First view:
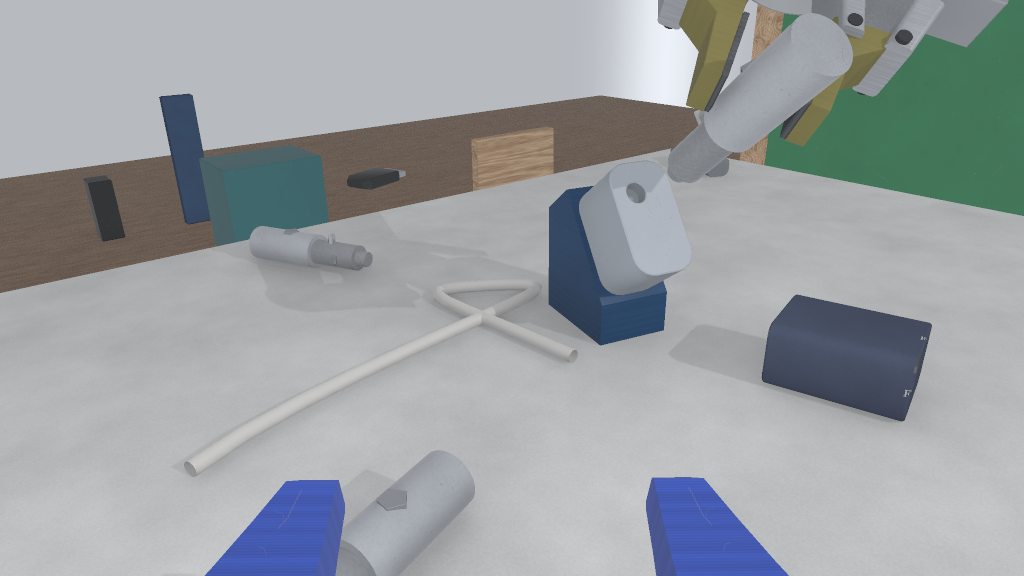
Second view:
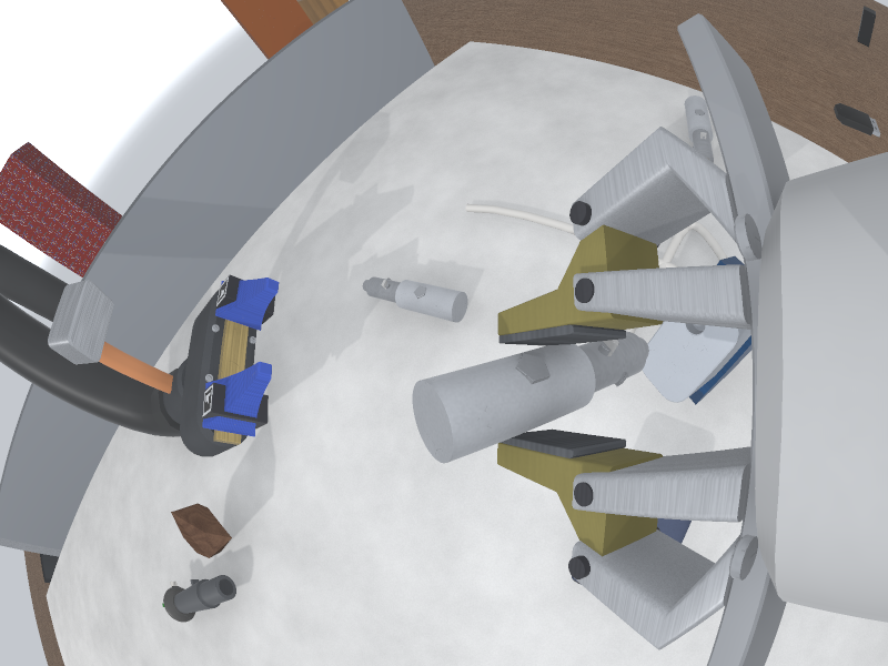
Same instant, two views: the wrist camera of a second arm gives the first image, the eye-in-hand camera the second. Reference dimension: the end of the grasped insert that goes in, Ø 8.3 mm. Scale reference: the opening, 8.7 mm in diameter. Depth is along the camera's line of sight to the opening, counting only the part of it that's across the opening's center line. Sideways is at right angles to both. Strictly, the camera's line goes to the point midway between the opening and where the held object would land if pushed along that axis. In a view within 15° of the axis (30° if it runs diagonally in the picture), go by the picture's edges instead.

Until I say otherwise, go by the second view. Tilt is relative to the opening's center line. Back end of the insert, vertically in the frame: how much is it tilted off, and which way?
3°, up

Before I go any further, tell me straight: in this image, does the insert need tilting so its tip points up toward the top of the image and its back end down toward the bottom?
Yes

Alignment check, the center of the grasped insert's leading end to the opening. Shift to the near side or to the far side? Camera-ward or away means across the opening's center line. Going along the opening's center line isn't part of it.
near side

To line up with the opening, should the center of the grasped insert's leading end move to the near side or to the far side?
near side
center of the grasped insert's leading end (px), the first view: (677, 172)
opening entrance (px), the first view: (636, 192)
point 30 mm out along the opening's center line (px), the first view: (676, 160)
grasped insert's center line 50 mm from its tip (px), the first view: (761, 98)
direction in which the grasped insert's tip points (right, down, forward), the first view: [-0.28, 0.29, 0.92]
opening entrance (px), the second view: (694, 323)
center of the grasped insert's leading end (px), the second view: (639, 349)
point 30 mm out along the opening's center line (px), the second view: (655, 343)
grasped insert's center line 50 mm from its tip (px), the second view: (525, 391)
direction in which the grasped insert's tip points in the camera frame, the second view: [0.86, -0.20, 0.46]
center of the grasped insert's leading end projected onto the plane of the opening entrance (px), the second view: (682, 327)
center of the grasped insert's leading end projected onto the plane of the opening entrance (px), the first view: (634, 205)

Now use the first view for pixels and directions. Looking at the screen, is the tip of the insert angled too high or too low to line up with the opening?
Too low

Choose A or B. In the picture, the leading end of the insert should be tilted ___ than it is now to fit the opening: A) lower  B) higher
B
